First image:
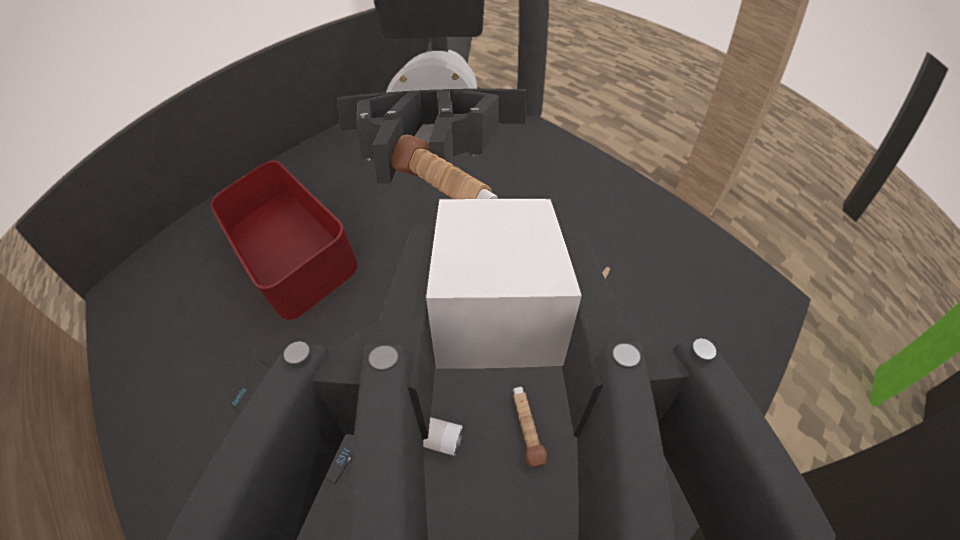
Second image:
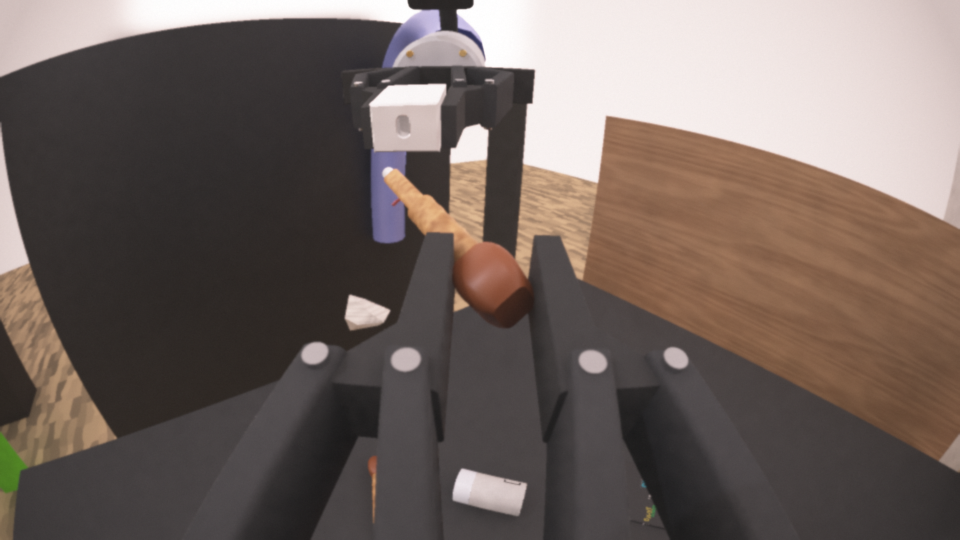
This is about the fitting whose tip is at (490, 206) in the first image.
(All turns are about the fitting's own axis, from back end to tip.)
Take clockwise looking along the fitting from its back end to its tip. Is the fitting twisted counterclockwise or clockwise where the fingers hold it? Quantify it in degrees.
30° counterclockwise
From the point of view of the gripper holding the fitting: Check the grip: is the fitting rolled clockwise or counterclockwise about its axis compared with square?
Counterclockwise
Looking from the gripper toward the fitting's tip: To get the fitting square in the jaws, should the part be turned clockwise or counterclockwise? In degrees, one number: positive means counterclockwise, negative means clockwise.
-30
